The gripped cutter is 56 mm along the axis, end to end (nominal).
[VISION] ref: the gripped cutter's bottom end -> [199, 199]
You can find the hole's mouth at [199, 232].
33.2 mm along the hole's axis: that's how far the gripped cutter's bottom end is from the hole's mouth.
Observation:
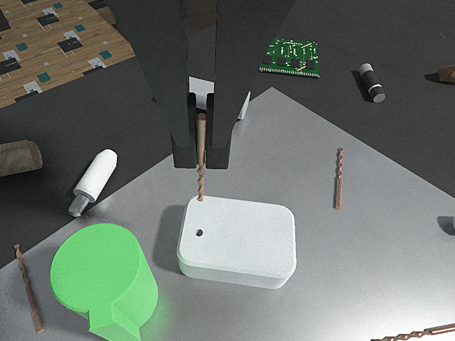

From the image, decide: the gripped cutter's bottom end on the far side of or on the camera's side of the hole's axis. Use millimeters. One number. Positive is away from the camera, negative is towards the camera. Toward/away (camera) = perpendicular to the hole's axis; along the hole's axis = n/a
1.4
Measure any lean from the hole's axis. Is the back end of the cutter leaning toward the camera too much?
Yes
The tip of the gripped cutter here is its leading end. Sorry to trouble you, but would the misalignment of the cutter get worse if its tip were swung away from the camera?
Yes
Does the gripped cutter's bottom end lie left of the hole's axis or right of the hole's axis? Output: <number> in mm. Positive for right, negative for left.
0.5
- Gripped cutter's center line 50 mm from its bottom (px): [201, 129]
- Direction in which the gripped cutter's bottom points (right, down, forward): [-0.03, 0.51, 0.86]
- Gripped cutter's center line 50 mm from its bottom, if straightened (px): [199, 122]
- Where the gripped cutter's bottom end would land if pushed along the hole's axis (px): [199, 230]
